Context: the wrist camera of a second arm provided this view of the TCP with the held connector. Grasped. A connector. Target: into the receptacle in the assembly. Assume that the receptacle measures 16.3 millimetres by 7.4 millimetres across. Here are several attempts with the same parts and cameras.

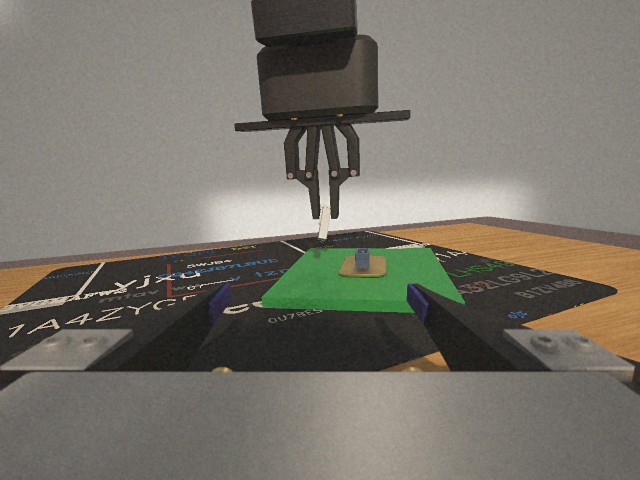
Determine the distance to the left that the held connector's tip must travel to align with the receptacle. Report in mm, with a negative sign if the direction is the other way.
-33.3
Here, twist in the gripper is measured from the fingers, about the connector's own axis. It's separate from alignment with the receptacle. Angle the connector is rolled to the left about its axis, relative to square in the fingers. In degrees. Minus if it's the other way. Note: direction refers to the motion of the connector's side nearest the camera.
-14
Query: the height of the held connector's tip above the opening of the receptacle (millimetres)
9.0

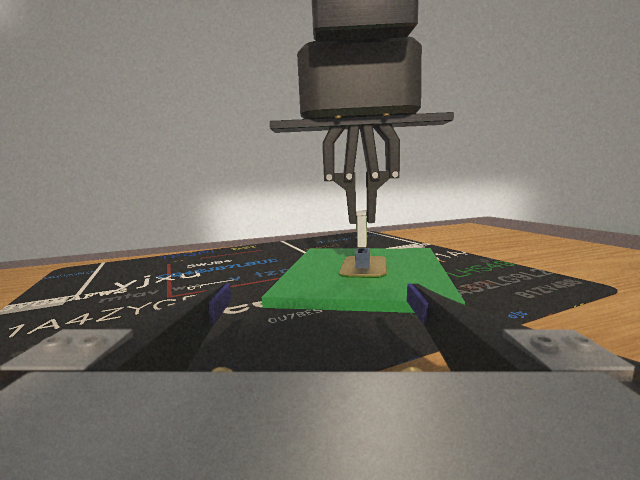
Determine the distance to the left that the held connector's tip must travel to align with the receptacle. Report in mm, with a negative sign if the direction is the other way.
-0.2
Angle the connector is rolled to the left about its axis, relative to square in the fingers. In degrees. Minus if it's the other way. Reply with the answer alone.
10
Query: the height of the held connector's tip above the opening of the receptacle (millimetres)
4.3
